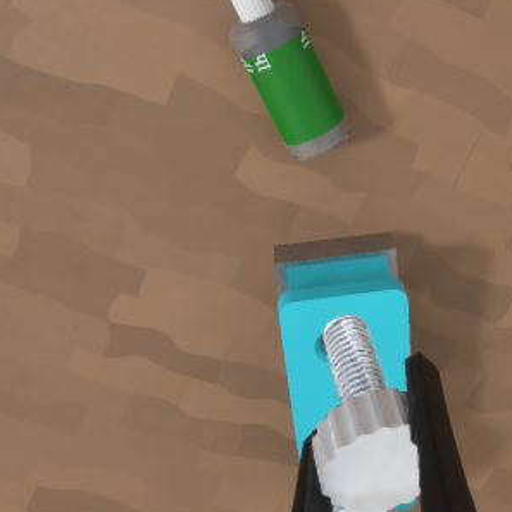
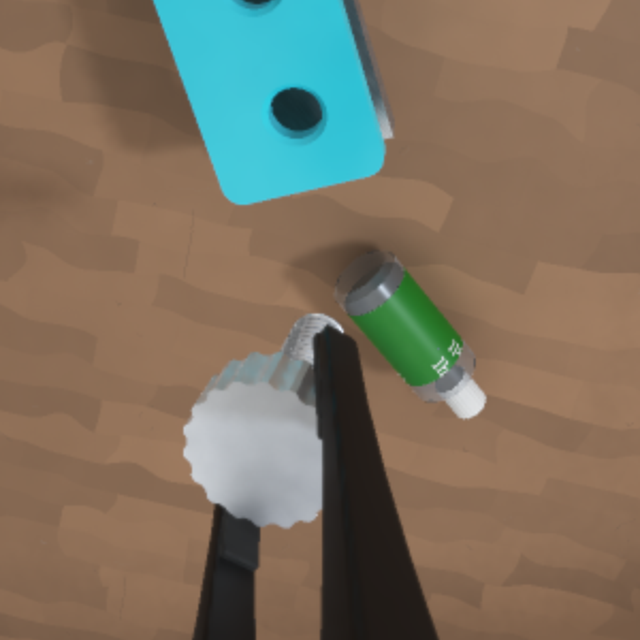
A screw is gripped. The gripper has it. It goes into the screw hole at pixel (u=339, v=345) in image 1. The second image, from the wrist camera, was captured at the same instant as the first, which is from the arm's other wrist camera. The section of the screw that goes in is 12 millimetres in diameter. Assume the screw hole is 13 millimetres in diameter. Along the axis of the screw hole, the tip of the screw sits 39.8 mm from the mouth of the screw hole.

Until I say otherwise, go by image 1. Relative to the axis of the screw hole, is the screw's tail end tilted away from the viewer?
Yes
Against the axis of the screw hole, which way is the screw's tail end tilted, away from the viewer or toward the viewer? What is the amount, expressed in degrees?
7° away
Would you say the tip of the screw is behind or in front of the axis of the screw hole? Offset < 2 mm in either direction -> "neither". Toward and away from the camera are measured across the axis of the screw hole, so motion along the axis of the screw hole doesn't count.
In front
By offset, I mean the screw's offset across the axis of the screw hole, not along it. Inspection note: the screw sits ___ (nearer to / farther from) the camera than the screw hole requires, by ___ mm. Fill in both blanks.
Nearer to, 37 mm
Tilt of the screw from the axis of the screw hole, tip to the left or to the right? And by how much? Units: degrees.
5° left
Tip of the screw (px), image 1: (345,330)
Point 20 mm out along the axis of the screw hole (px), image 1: (345,387)
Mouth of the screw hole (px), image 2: (294,115)
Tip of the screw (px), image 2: (319,337)
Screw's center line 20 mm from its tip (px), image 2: (295,385)
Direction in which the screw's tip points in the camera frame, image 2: [0.25, -0.29, 0.92]
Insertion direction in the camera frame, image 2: [0.13, -0.38, 0.91]
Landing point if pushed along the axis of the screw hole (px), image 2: (335,248)
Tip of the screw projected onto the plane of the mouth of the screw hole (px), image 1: (331,250)
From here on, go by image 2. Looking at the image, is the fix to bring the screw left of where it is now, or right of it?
The fix is to bring it left.
